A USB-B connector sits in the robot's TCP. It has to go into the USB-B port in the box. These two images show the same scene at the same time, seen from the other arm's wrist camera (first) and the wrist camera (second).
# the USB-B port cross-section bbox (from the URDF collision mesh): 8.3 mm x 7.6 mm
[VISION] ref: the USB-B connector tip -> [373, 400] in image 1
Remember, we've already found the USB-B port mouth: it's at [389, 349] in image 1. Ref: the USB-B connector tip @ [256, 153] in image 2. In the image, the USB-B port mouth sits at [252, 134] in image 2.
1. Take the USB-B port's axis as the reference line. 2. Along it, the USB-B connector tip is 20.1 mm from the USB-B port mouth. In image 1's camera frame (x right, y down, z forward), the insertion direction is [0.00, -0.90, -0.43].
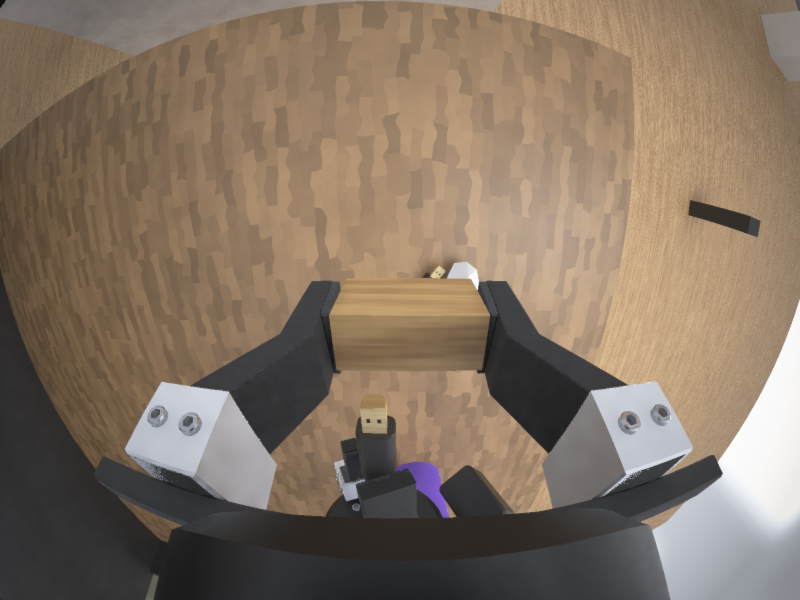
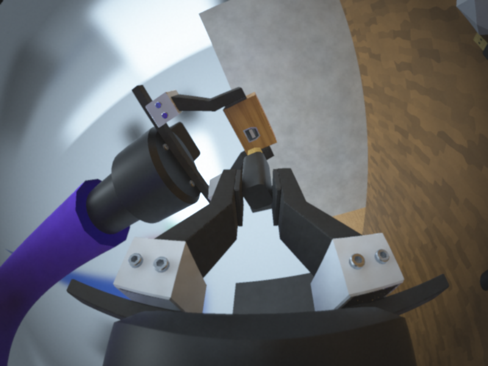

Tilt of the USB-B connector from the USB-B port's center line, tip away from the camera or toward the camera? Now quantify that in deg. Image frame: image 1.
0°

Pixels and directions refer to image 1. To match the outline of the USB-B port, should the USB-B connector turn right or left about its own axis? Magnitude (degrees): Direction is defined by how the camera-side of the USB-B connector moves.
0°

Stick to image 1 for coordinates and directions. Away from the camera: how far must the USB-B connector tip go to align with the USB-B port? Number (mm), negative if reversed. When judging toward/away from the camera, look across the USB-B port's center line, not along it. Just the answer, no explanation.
-0.7
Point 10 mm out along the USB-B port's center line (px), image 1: [390, 376]
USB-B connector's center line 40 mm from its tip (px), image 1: [379, 471]
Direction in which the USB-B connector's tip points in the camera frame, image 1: [0.01, -0.90, -0.43]
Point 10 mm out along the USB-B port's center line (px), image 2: [252, 139]
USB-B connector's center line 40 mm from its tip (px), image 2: [257, 195]
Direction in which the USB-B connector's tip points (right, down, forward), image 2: [0.02, -0.59, 0.81]
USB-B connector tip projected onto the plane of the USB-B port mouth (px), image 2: [255, 140]
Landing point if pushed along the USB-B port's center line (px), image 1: [369, 348]
